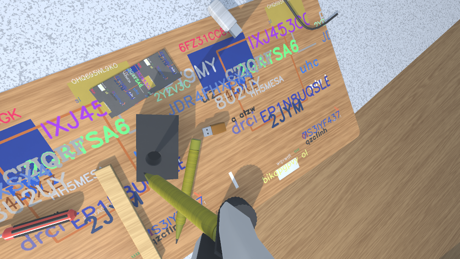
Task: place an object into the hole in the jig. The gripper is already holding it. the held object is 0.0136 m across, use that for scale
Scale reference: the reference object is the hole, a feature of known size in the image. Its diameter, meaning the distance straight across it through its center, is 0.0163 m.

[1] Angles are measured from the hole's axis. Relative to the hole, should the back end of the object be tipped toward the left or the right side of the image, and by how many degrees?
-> Toward the left side, 25 degrees
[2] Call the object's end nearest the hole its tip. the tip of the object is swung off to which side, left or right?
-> left
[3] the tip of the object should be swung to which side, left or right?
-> right
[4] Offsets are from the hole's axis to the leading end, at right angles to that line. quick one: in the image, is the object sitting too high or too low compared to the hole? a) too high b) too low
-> b
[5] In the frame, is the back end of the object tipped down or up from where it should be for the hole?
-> down
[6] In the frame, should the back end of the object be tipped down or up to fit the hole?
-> up
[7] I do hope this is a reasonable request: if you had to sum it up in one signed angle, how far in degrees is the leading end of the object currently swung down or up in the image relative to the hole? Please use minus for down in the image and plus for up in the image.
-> +4°
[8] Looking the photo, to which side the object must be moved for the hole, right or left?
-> Right
